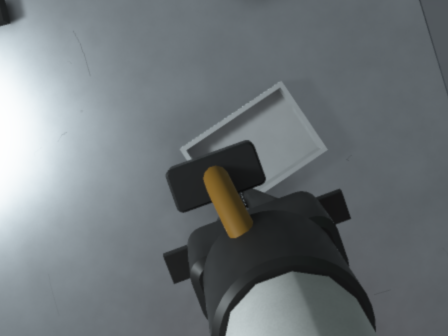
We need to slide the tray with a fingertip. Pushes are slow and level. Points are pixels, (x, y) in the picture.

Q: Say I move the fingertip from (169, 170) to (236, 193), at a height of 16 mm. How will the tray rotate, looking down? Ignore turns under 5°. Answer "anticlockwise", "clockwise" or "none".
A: anticlockwise
